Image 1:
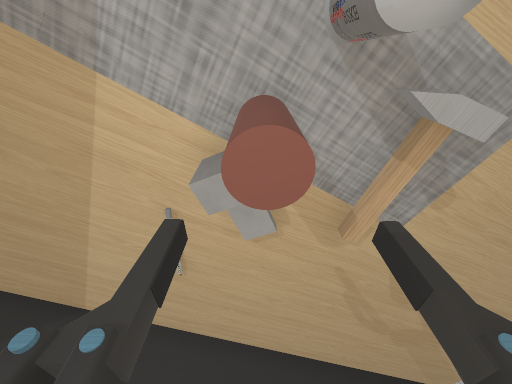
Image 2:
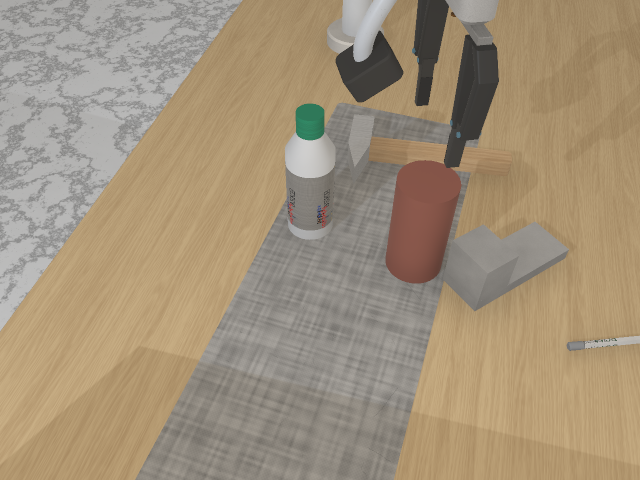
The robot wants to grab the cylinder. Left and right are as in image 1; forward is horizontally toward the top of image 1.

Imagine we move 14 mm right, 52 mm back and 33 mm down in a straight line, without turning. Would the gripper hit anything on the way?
No.
